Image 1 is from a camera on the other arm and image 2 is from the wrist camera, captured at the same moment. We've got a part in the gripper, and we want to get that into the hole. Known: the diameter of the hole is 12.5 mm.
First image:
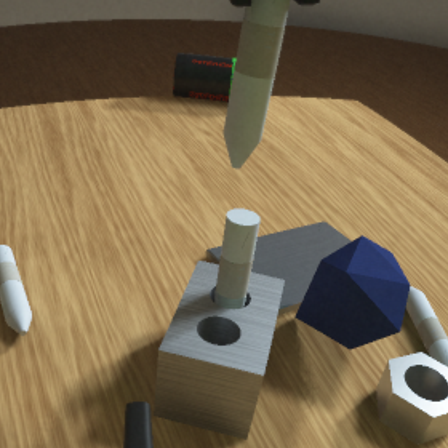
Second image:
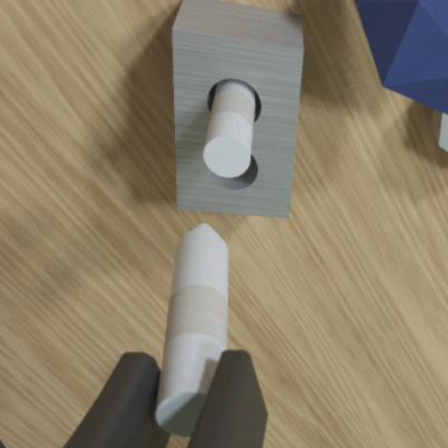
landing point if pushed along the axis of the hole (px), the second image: x=220, y=129
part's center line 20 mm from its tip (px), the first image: x=250, y=92
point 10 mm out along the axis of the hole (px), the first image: x=223, y=302
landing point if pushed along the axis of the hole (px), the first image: x=215, y=307
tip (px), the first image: x=236, y=166
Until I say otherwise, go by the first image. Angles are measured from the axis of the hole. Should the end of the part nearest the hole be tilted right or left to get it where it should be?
right
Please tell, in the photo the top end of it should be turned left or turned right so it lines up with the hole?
left
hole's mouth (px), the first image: x=218, y=330
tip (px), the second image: x=203, y=228
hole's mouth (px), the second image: x=232, y=168
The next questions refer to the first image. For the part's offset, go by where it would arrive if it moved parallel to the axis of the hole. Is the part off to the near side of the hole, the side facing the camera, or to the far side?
far
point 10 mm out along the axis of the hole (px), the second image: x=230, y=187
